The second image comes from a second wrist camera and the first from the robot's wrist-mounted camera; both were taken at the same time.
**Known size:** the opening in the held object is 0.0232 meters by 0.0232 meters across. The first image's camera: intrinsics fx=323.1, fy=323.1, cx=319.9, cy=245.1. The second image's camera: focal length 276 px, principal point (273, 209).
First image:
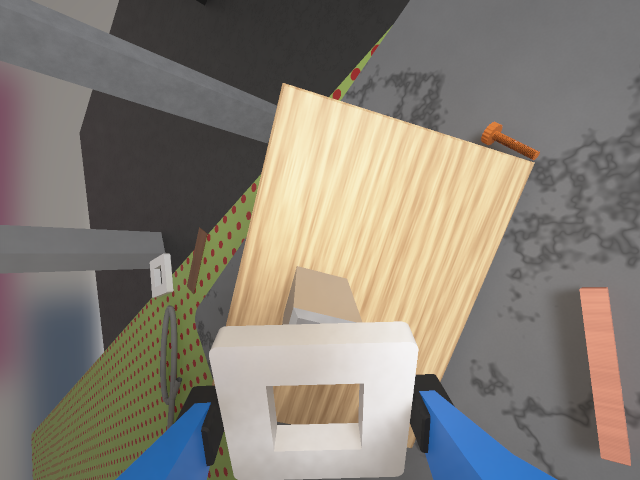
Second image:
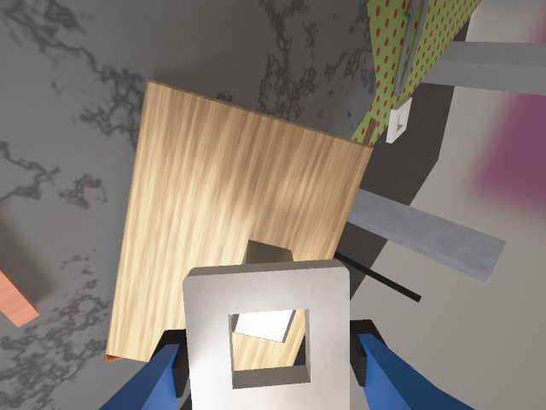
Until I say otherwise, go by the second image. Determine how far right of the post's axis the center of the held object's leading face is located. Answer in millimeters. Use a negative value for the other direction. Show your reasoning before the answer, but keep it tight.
Leading end at (269, 334), post at (264, 316)
Gap along the axis ≈ 14.3 mm
Pushed straight on, it lands at (268, 306)
Its miss has a component of 3.6 px right
Scale that way ≈ 2.71 px/mm
Offset = 3.6 / 2.71 = 1.3 mm
Answer: 1.3
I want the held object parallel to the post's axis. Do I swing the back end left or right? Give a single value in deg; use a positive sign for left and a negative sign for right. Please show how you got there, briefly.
Leading end at (269, 334)
10 mm back along its center line: (271, 354)
If it were straight, that would be at (269, 359)
The difference has a component of 1.3 px right
At about 3.54 px/mm, that's 1.3 / 3.54 = 0.4 mm
Its back end leans asin(0.4 / 10) = 2° that way, so its leading end points left
Answer: 2
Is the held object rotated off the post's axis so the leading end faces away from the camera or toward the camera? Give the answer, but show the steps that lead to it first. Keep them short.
If it were straight, the held object would be seen about 40° from end-on
It's seen about 32° from end-on
Its back end leans 40 - 32 = 8° toward the camera, so its leading end points away from the camera
Answer: away
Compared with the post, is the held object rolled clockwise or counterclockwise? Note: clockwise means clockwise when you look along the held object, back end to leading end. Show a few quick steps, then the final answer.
Across its leading end, its midline runs from (193, 340) to (341, 328)
Matched to the post, that would run from (195, 318) to (338, 349)
So it's rolled about 18° counterclockwise
Answer: counterclockwise
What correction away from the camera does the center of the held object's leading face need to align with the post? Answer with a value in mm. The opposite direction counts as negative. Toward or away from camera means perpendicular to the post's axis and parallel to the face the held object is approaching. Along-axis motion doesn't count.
4.2
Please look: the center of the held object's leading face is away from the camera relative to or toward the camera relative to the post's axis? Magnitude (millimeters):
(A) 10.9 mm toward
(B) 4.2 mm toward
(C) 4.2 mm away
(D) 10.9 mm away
B
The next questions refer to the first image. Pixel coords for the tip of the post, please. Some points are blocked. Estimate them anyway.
(319, 350)
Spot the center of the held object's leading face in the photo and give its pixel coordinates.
(316, 394)
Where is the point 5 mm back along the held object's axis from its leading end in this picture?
(316, 410)
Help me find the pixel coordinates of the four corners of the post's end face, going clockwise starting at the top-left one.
(297, 317), (356, 331), (338, 381), (282, 369)
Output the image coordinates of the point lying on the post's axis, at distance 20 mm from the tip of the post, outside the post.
(322, 395)
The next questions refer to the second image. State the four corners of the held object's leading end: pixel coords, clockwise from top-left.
(188, 267), (341, 258), (341, 394), (199, 407)
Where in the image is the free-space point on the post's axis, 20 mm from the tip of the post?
(265, 359)
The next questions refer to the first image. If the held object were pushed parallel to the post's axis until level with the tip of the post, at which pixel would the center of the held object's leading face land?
(315, 362)
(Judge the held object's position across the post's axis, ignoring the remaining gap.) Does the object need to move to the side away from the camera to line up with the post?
No
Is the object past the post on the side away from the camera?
Yes
